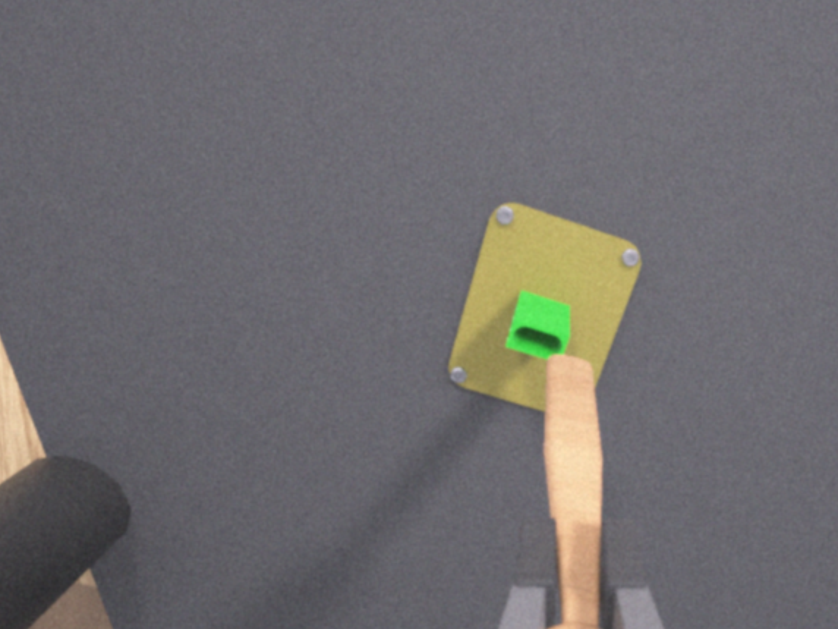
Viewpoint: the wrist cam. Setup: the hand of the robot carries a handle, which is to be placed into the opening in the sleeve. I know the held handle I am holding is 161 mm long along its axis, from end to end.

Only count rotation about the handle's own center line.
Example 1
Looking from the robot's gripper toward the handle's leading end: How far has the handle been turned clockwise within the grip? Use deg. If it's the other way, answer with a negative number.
13.0
